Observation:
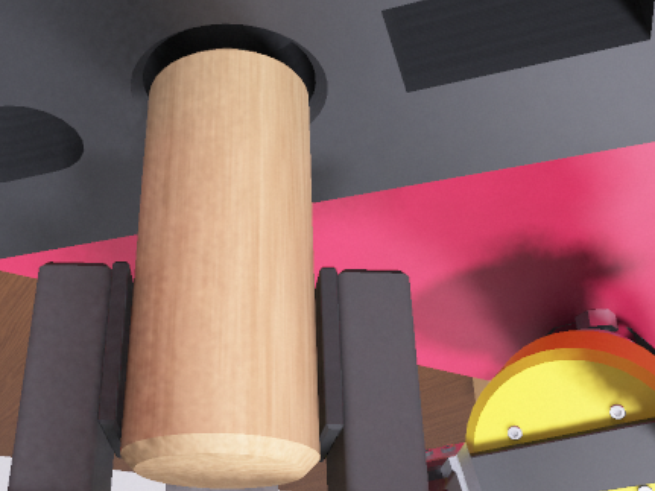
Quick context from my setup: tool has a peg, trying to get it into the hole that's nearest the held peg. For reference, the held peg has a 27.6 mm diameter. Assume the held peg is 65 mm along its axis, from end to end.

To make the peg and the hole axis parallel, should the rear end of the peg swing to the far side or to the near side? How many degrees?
0°
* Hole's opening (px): [229, 93]
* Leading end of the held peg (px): [229, 94]
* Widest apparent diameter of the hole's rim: 173 px
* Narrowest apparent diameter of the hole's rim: 110 px
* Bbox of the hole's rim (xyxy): [142, 32, 315, 143]
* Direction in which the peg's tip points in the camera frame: [0.02, -0.89, 0.45]
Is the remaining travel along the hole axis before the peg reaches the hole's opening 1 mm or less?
Yes
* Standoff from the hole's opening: 0.1 mm
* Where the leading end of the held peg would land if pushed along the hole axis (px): [229, 93]
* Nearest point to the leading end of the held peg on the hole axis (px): [229, 94]
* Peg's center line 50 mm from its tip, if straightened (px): [222, 368]
